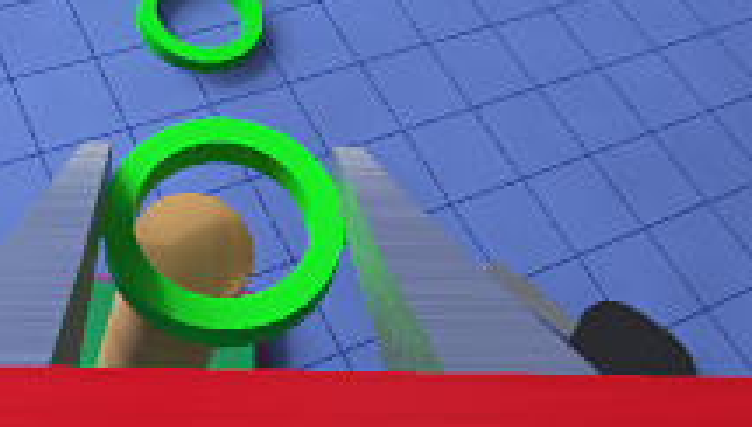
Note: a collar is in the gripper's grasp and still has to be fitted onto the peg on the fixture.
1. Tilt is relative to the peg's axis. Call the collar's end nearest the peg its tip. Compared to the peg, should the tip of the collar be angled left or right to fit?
Left.

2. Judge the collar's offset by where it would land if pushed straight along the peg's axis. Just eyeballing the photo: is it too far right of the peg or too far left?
It's too far right.

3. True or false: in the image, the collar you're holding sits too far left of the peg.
False

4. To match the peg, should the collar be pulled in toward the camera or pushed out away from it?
Pushed out

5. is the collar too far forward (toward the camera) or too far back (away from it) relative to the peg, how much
too far forward, 2.8 mm

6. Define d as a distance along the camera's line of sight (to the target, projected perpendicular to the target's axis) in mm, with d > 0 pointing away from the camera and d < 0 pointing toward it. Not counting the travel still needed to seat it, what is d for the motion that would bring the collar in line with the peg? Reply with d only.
2.8
